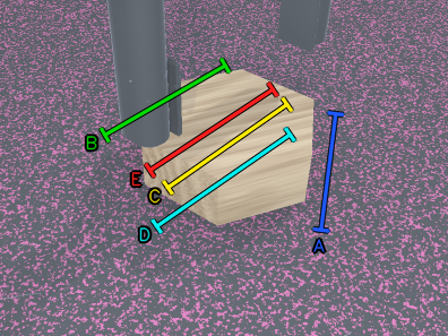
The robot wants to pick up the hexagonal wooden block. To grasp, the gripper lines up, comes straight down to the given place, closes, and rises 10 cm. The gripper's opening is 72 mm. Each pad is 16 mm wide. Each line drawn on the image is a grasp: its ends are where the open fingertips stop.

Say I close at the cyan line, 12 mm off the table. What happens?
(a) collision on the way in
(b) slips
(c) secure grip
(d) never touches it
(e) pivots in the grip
a
